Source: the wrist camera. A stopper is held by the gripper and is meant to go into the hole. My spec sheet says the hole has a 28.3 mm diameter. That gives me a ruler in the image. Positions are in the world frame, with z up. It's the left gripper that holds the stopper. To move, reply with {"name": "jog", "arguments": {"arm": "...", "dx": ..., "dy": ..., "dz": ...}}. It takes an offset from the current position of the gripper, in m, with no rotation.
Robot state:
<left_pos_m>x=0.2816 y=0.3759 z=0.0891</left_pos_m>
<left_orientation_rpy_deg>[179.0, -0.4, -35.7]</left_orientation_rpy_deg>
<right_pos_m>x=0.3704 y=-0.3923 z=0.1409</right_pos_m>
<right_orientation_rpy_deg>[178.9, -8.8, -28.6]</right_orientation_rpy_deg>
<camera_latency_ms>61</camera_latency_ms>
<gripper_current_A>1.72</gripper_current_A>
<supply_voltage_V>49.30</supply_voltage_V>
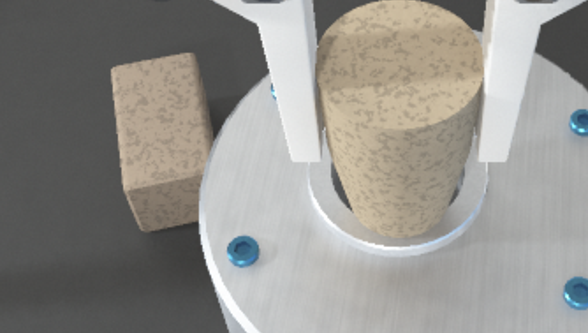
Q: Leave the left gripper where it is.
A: {"name": "jog", "arguments": {"arm": "left", "dx": 0.0000, "dy": 0.0000, "dz": 0.0000}}

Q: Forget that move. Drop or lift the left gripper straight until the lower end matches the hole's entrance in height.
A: {"name": "jog", "arguments": {"arm": "left", "dx": 0.0000, "dy": 0.0000, "dz": -0.0004}}
